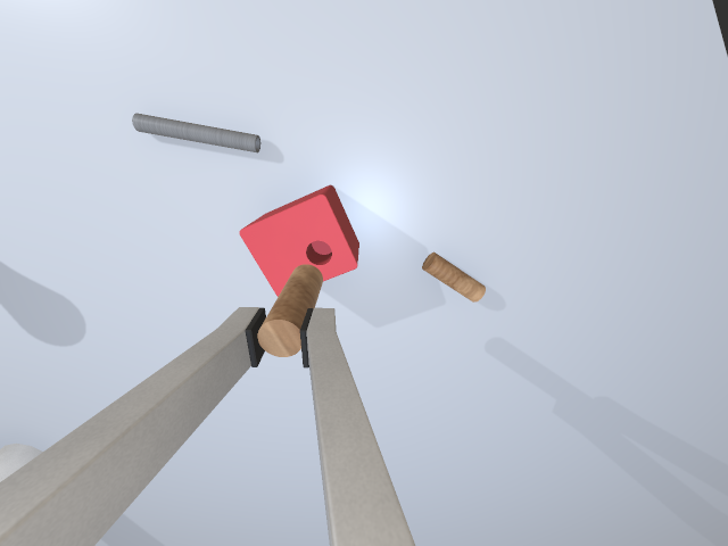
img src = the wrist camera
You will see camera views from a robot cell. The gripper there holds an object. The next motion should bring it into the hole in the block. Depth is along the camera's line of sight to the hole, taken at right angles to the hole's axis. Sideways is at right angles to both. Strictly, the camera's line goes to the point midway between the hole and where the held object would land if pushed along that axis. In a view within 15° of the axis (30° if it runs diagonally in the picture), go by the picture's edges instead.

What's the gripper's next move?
It's lined up and straight, so push it straight in.
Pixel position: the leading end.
[307, 278]
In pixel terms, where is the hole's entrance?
[319, 253]
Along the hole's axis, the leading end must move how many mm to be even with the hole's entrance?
41.9 mm
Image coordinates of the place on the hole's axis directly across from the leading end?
[307, 279]
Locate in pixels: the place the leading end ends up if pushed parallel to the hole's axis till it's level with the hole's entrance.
[319, 253]
